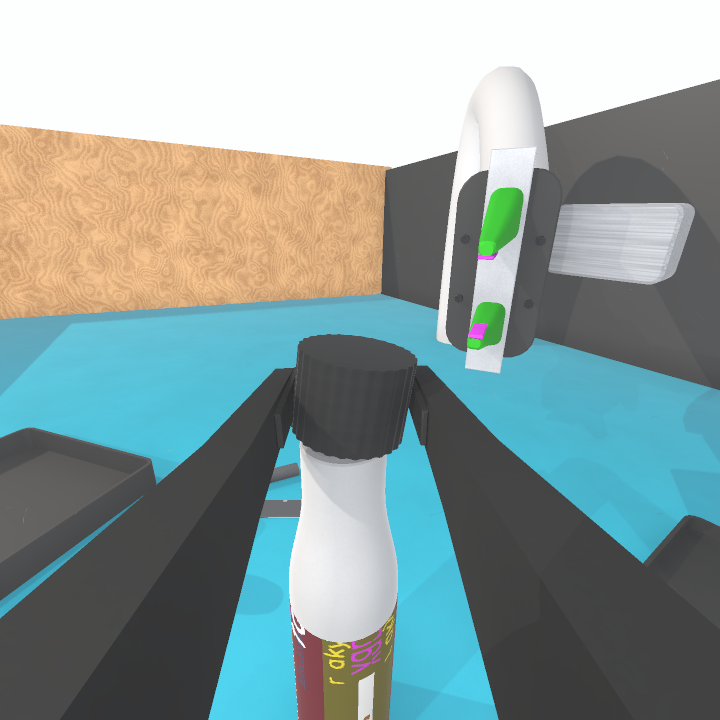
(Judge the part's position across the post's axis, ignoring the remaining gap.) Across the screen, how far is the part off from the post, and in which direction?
1.0 mm to the right
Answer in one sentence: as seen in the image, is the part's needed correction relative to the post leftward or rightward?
Its needed correction is leftward.
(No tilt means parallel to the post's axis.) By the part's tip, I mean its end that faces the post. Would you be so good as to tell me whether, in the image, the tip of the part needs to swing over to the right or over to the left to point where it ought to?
It needs to swing 6.9° over to the right.
